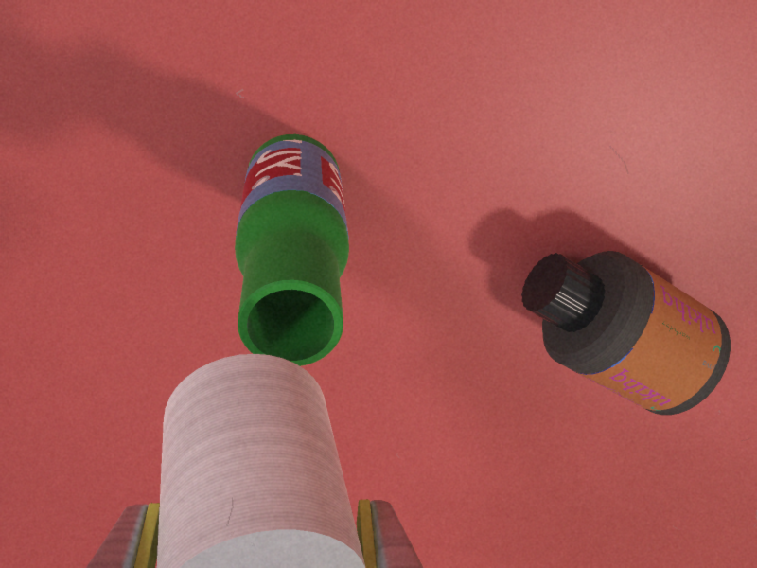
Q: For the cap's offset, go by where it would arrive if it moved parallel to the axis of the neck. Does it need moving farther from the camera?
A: No.
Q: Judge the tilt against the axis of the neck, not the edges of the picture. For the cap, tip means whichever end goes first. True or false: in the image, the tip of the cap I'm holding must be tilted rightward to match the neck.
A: True
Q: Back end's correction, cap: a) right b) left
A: b
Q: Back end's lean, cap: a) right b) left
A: a
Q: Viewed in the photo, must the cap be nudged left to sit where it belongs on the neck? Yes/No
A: No
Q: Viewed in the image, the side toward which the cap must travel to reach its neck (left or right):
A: Right
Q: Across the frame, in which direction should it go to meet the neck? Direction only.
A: right
